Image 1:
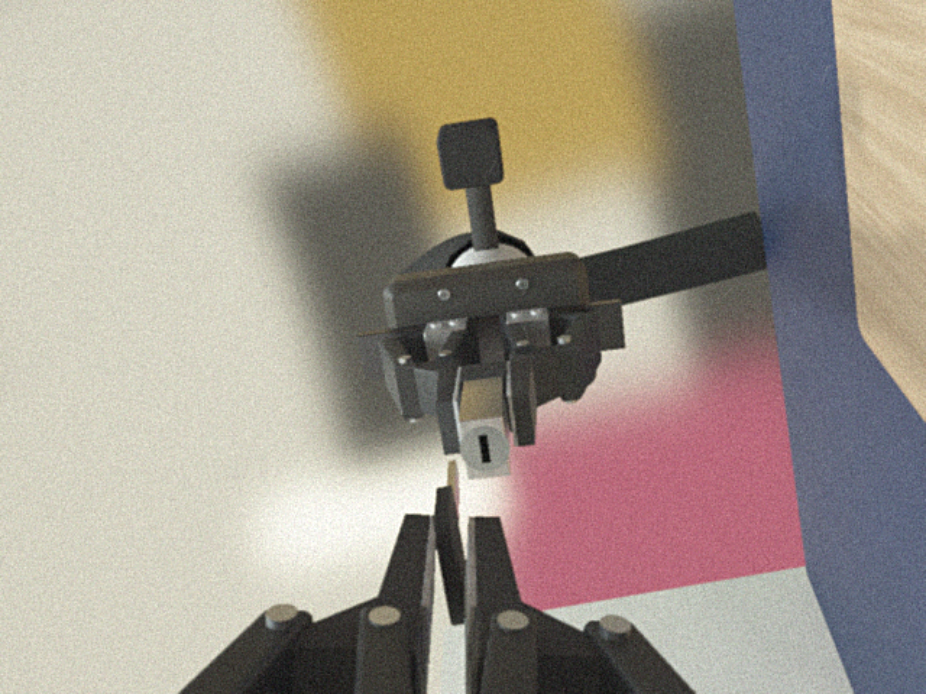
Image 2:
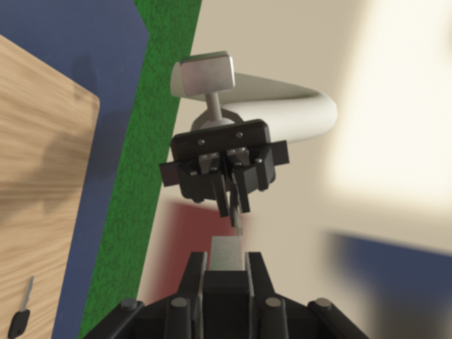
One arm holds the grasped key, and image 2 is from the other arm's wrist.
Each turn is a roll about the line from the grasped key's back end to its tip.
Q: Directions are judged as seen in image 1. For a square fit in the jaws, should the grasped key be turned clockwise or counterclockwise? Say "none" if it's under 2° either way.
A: clockwise

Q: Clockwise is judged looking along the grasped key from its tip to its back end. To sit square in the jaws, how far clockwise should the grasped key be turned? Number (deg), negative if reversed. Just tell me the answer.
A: -11

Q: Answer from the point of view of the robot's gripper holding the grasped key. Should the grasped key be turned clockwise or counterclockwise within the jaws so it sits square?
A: clockwise

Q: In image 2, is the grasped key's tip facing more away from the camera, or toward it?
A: toward

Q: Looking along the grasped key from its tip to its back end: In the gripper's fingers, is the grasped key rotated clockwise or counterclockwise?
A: clockwise
